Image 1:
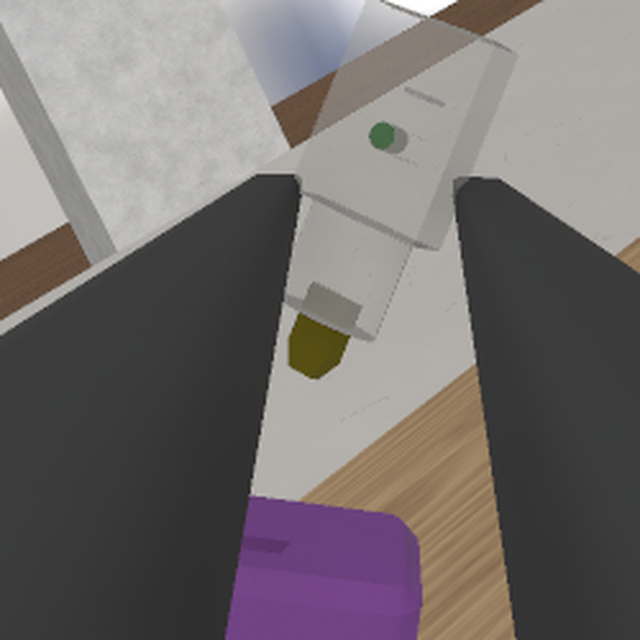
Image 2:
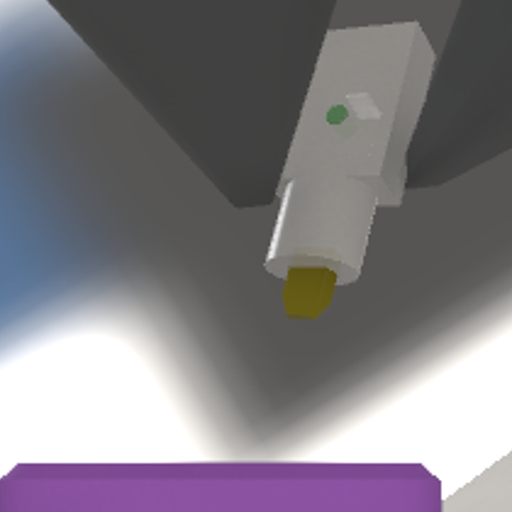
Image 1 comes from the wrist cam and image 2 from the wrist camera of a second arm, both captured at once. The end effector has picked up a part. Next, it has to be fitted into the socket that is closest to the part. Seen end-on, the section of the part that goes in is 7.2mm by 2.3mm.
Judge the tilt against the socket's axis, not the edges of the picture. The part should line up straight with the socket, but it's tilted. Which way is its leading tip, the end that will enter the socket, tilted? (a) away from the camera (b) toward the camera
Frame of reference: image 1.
b
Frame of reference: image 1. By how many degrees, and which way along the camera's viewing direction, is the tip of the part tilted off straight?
8° toward the camera
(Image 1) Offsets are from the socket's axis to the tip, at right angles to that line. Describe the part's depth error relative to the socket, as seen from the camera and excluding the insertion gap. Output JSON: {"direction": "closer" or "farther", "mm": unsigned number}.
{"direction": "farther", "mm": 2.4}
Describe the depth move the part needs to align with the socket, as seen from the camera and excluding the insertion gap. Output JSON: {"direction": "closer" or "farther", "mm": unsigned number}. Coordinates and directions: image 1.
{"direction": "closer", "mm": 2.4}
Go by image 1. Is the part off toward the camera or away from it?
away
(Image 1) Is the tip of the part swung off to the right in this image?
No.
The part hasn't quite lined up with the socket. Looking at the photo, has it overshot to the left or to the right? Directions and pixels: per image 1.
It has overshot to the right.
